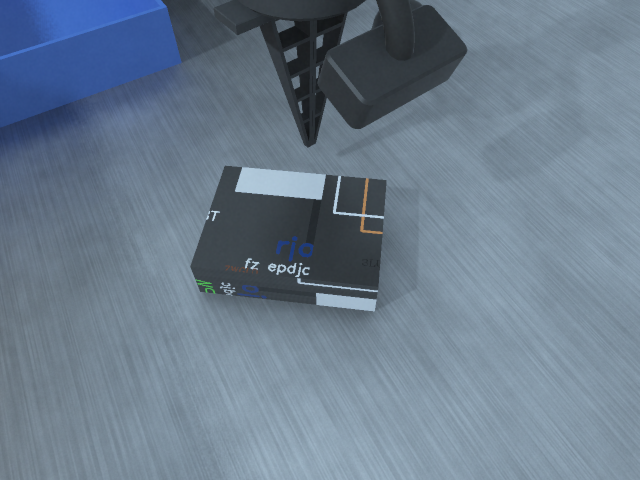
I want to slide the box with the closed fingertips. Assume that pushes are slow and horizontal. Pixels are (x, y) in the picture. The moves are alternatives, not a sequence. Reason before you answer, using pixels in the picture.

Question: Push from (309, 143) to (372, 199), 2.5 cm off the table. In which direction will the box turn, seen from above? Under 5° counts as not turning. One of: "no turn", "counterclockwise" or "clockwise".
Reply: Center of mass: (295, 234)
Looking along the push, its line passes 5.3 cm left of the center of mass.
Pushing on the left turns it clockwise.
Answer: clockwise

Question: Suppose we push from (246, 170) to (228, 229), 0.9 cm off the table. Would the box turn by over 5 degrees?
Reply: Center of mass: (295, 234)
Looking along the push, its line passes 4.8 cm right of the center of mass.
Pushing on the right turns it counterclockwise.
Answer: Yes

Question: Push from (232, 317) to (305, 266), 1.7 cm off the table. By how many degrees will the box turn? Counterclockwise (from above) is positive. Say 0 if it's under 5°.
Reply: Center of mass: (295, 234)
Looking along the push, its line passes 2.6 cm right of the center of mass.
Pushing on the right turns it counterclockwise.
Answer: 19

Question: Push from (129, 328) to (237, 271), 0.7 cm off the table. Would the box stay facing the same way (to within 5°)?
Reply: Center of mass: (295, 234)
The line of the push goes through the center of mass.
The fingertip meets that side 49° from head-on, so it slides along it, and the force ends up left of the center of mass.
That turns it clockwise.
Answer: No

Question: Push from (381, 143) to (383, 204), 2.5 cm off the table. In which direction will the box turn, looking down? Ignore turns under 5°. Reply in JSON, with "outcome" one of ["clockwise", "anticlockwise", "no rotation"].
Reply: Center of mass: (295, 234)
Looking along the push, its line passes 5.8 cm left of the center of mass.
Pushing on the left turns it clockwise.
Answer: {"outcome": "clockwise"}

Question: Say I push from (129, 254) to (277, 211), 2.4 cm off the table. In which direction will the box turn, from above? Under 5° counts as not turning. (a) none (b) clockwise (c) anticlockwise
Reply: Center of mass: (295, 234)
Looking along the push, its line passes 1.6 cm left of the center of mass.
Pushing on the left turns it clockwise.
Answer: b

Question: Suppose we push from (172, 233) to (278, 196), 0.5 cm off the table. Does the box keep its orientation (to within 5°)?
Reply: Center of mass: (295, 234)
Looking along the push, its line passes 4.5 cm left of the center of mass.
Pushing on the left turns it clockwise.
Answer: No

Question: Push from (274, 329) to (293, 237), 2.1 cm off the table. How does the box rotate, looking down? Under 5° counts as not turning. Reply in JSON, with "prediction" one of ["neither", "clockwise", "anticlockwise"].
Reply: Center of mass: (295, 234)
The line of the push goes through the center of mass.
That leaves almost no lever to turn it.
Answer: {"prediction": "neither"}
